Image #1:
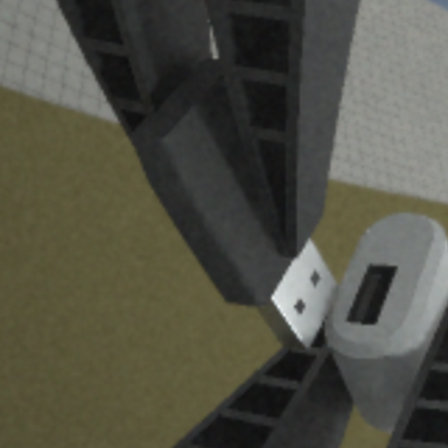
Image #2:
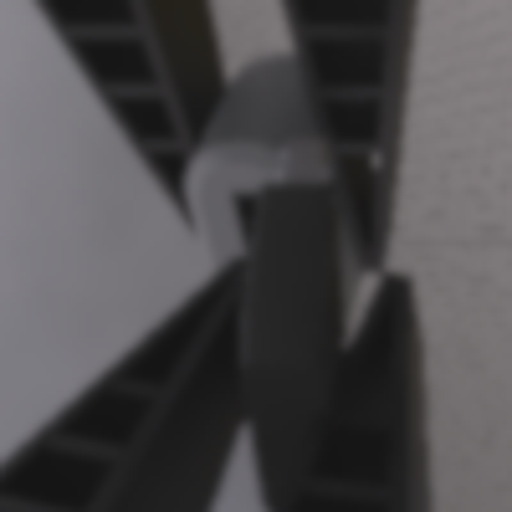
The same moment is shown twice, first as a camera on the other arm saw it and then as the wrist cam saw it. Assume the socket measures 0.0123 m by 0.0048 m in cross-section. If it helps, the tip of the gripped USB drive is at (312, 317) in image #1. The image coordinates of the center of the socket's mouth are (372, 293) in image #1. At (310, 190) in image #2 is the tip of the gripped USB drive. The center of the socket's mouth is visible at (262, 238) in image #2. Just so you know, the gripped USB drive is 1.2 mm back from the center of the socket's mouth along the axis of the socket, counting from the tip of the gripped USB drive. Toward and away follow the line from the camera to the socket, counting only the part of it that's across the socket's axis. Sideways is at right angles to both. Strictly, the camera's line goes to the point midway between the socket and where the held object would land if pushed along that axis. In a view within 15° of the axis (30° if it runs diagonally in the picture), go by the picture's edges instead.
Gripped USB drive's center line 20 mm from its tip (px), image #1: (247, 214)
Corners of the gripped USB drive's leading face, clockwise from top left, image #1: (316, 286), (340, 288), (308, 351), (282, 348)
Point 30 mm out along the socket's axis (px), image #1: (322, 125)
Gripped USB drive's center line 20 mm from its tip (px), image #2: (300, 308)
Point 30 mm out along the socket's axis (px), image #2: (190, 434)
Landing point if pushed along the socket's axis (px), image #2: (312, 184)
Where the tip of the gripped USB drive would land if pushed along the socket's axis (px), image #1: (314, 323)
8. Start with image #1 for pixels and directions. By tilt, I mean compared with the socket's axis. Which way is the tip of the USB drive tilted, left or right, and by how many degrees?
Right, 9 degrees
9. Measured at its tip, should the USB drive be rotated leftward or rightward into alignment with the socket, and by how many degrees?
Leftward, 9°
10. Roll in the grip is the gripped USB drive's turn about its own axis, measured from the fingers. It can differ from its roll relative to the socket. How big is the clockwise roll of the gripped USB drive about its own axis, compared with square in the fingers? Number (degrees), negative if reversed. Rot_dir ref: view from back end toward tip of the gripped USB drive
3
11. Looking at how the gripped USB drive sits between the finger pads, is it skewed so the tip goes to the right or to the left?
Right
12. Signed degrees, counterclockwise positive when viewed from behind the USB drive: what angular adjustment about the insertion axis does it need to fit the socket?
+6
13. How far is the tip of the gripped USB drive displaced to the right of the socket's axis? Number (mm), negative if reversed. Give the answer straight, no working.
-9.6
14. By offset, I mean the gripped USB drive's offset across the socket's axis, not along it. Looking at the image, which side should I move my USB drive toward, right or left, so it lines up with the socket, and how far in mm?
Right, 9.6 mm
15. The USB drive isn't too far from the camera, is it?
No, it isn't.
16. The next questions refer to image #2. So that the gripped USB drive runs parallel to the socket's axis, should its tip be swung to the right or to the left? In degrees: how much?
7° right
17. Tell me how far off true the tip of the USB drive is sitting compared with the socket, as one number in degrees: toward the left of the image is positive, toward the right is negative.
7°
